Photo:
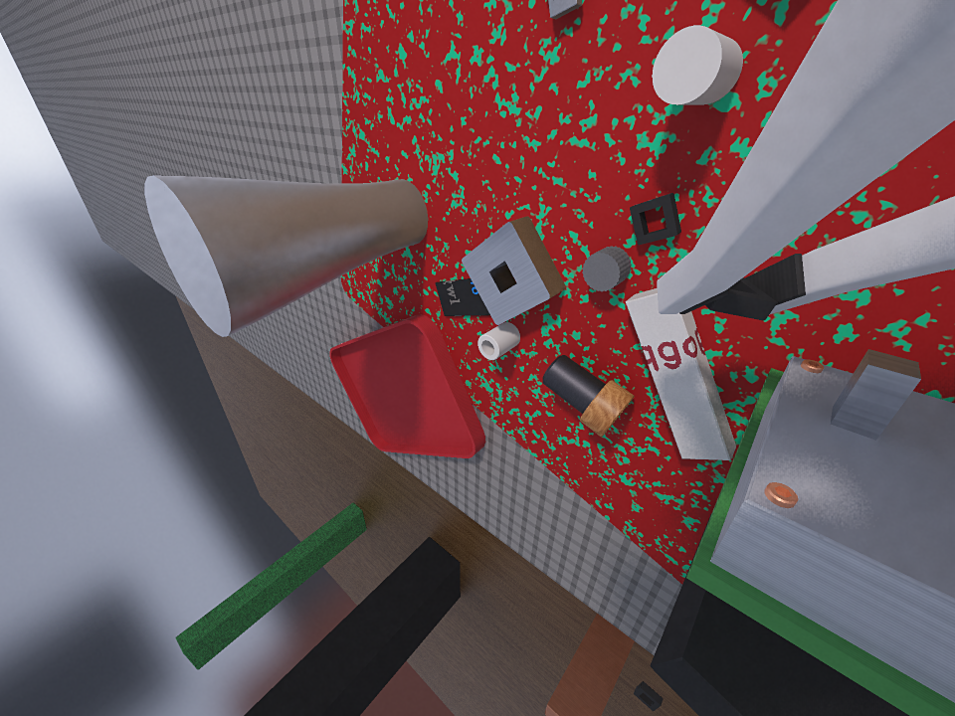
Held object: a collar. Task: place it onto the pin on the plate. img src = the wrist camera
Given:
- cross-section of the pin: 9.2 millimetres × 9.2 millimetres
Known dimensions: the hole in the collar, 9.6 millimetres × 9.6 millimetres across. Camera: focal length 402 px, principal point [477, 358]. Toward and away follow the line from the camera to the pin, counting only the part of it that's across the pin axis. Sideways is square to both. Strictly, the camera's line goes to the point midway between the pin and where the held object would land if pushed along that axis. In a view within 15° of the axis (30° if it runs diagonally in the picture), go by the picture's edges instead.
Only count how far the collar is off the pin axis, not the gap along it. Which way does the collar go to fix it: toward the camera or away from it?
Toward the camera, 1.0 mm.
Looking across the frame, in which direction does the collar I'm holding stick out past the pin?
To the left.
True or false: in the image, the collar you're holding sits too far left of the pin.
True
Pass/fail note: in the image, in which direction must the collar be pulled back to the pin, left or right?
Right
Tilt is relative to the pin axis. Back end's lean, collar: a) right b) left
a
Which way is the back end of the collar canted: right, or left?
It's canted right.
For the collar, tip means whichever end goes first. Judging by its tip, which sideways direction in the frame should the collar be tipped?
Right
